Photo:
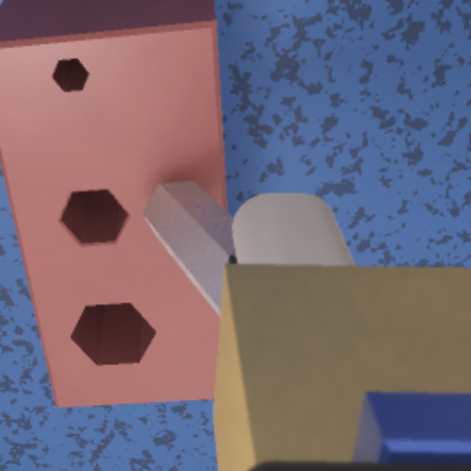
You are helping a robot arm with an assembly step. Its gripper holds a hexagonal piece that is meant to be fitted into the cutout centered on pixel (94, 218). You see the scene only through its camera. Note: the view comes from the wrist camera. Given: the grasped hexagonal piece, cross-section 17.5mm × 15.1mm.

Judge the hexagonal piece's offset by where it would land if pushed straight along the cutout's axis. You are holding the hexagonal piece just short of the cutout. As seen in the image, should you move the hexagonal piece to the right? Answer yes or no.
No
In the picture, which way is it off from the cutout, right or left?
right
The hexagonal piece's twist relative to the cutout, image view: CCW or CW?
CW
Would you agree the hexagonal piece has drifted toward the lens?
Yes
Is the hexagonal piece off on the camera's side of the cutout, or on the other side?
the camera's side
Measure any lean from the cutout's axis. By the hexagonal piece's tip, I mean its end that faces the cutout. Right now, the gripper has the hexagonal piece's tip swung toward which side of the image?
Left
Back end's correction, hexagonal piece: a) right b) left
b
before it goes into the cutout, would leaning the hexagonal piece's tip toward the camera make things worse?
no
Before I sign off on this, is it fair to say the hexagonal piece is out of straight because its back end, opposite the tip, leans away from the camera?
No
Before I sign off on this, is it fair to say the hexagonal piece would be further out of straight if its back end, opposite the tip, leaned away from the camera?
No
